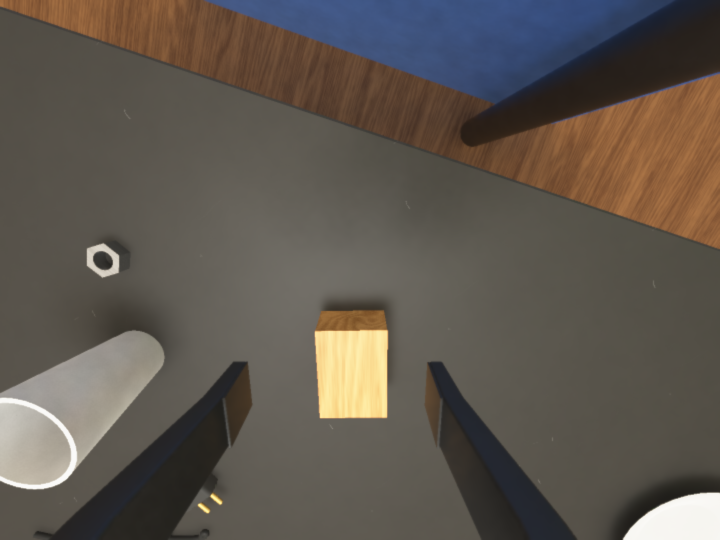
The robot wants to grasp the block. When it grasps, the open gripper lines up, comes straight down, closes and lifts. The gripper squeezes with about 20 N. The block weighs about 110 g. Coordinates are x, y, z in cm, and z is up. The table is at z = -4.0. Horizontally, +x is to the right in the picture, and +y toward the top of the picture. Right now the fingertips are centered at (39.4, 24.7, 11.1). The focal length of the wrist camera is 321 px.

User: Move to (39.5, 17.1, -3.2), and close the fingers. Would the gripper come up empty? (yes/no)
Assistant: no
